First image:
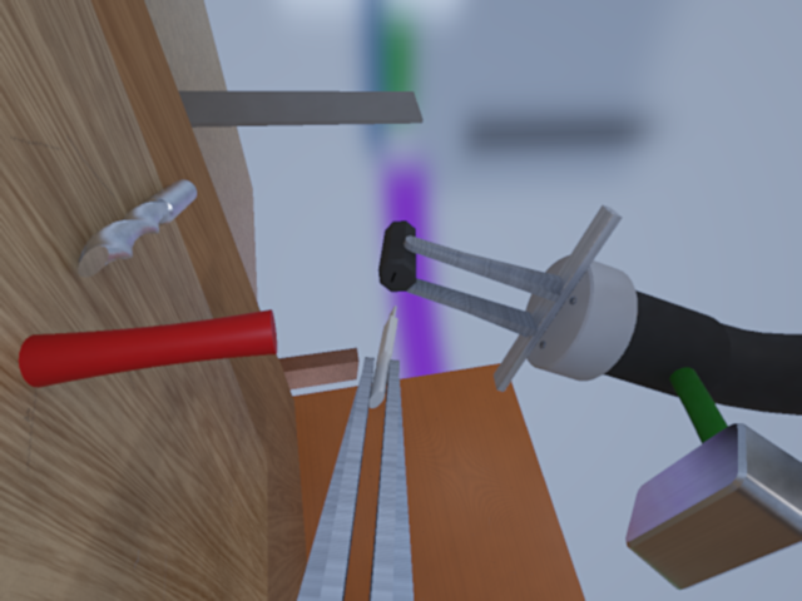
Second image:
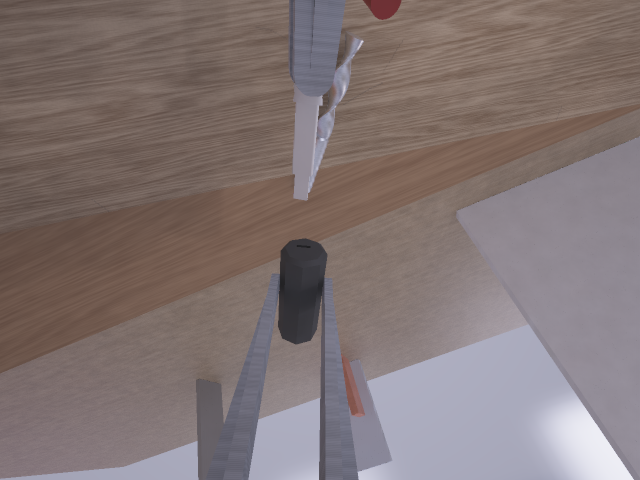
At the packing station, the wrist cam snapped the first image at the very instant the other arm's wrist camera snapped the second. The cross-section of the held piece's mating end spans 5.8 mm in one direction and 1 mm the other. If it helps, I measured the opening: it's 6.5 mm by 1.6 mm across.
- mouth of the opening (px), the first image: (393, 277)
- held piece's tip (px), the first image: (393, 310)
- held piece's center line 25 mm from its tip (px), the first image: (387, 341)
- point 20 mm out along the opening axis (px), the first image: (391, 297)
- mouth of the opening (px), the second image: (303, 246)
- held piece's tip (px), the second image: (300, 199)
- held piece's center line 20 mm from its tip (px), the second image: (304, 151)
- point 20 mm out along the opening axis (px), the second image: (306, 209)
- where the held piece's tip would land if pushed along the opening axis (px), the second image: (296, 248)
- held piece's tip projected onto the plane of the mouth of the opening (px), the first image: (395, 283)
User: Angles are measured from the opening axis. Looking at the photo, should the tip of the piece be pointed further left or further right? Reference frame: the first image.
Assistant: It should be pointed further left.
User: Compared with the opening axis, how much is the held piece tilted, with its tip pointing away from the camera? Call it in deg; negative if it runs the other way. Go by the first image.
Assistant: 1
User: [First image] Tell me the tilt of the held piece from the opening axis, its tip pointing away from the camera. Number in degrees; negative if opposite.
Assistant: 1
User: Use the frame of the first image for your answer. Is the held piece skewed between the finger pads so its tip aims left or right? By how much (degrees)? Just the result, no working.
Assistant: 3° right
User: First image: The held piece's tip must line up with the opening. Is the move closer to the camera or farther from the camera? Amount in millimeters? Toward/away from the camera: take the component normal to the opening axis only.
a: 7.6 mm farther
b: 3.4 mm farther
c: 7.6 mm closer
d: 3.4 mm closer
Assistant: d
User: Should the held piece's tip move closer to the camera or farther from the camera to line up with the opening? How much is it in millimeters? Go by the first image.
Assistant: 3.4 mm closer
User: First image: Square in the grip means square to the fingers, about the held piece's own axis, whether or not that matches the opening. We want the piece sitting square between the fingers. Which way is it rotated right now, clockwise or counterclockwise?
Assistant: Right now it's rotated clockwise, by 22°.
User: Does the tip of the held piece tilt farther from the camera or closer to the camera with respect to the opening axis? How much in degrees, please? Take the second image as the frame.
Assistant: 3° closer
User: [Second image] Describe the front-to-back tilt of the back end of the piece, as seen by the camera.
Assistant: Leaning away from the camera
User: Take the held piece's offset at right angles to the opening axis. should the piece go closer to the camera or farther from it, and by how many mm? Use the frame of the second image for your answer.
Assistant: farther from the camera, 2.2 mm
